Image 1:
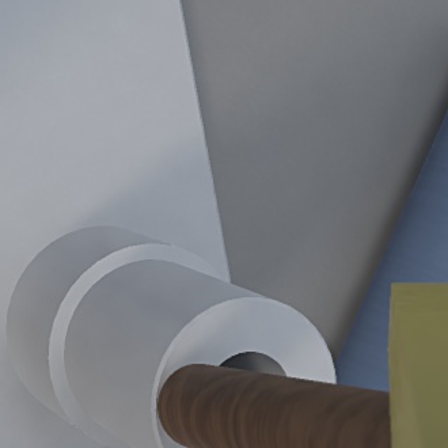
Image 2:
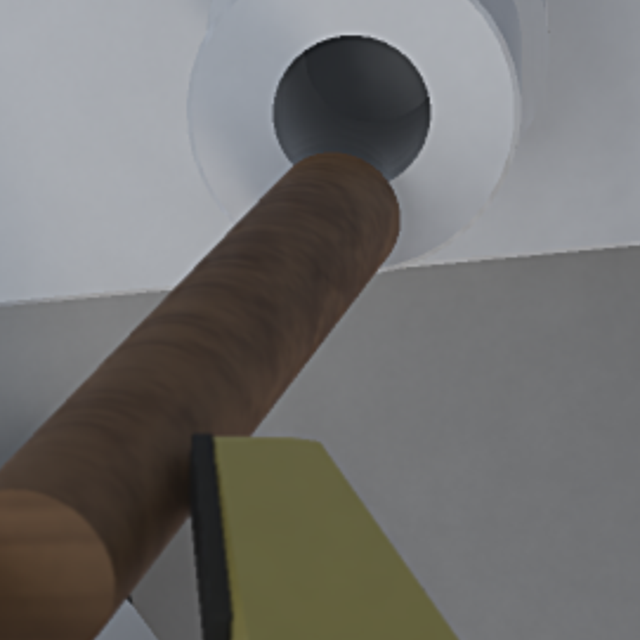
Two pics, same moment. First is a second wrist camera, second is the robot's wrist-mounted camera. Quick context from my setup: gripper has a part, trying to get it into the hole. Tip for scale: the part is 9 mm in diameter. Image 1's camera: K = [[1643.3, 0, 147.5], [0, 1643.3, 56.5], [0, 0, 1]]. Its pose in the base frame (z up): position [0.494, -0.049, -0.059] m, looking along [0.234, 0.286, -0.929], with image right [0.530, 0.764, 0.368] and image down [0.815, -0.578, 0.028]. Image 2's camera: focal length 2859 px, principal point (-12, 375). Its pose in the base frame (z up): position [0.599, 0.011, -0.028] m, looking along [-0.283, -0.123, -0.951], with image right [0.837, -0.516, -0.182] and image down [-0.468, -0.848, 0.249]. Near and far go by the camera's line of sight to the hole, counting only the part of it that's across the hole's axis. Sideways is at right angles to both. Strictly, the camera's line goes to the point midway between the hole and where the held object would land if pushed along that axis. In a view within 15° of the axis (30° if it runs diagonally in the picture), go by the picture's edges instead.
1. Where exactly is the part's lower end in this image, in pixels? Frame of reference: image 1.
(197, 405)

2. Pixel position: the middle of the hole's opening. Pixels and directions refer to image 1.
(247, 399)

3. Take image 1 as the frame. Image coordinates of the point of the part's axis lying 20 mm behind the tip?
(260, 420)

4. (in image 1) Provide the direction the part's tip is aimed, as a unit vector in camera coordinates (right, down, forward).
[-0.27, 0.13, 0.95]

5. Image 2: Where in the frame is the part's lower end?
(335, 216)

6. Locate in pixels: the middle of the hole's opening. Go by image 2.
(351, 113)

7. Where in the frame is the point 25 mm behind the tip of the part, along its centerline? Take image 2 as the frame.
(238, 329)

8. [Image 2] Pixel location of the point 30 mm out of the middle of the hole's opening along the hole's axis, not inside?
(319, 196)

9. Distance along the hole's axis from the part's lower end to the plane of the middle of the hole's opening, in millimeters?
1.9 mm

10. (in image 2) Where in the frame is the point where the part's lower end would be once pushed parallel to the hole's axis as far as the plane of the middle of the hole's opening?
(337, 211)

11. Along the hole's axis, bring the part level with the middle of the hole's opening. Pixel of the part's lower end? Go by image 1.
(190, 401)

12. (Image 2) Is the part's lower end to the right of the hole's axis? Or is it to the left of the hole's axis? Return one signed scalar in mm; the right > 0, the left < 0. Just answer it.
-0.7

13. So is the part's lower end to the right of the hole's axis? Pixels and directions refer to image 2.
No

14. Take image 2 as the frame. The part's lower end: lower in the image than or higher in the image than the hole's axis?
Lower

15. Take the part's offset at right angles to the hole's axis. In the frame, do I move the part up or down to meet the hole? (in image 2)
up

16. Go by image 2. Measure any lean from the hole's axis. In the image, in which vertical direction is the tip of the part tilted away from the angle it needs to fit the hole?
Up

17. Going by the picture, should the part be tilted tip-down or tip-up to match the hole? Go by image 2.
tip-down

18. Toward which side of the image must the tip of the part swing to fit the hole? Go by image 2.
Left
